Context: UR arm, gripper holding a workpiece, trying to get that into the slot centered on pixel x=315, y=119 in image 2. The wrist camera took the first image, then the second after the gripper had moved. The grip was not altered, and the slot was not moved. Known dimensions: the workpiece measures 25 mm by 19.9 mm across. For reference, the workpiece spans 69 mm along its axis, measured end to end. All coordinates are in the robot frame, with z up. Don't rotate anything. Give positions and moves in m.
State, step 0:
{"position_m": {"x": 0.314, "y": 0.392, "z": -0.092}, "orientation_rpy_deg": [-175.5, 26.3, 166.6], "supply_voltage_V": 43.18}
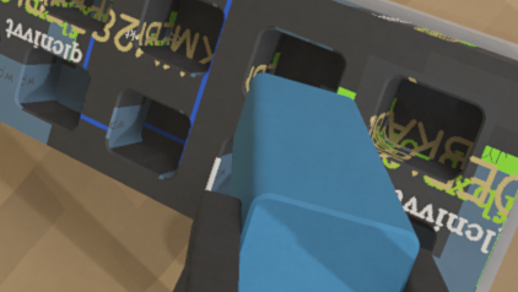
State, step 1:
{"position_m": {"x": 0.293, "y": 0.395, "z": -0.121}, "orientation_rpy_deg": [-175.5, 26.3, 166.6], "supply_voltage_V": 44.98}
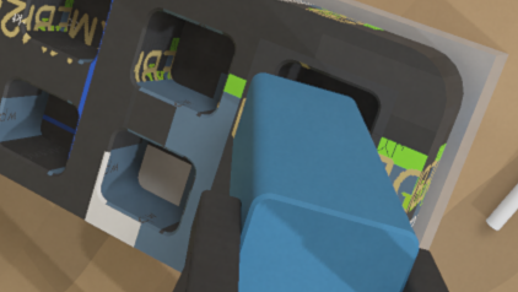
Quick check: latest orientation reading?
[-175.5, 26.3, 166.6]
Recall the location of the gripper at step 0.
{"x": 0.314, "y": 0.392, "z": -0.092}
